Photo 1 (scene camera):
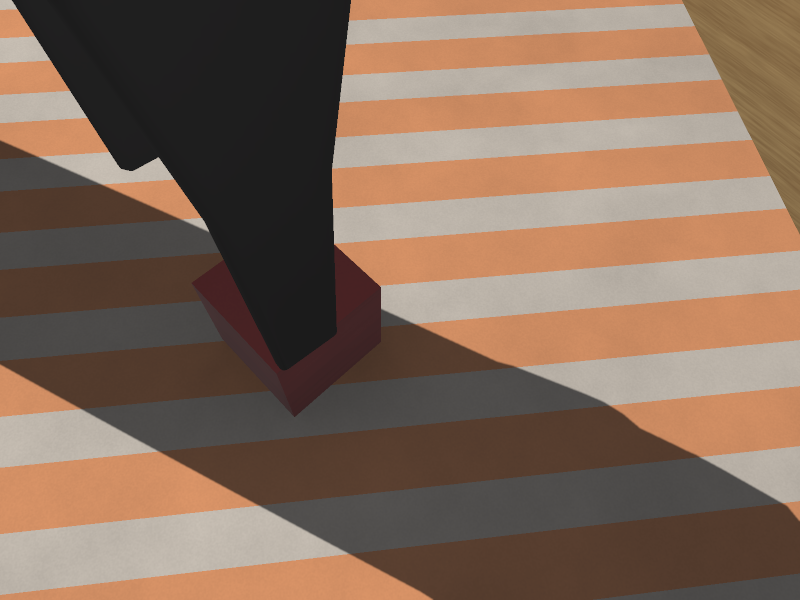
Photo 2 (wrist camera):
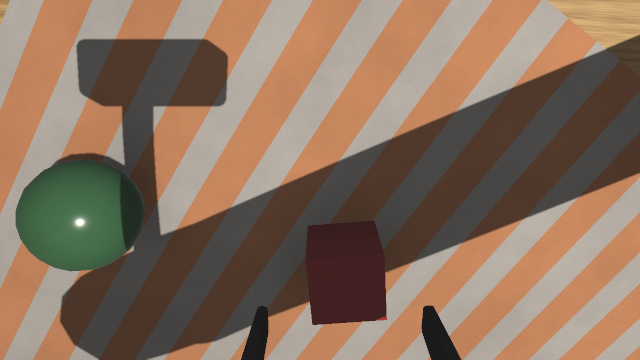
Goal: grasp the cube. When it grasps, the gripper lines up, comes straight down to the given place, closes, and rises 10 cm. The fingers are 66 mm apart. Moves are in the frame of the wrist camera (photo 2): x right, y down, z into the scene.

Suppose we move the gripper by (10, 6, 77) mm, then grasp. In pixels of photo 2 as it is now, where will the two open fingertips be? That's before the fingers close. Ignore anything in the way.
(300, 285) and (406, 284)

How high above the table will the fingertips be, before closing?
12 mm

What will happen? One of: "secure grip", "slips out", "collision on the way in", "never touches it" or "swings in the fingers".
secure grip
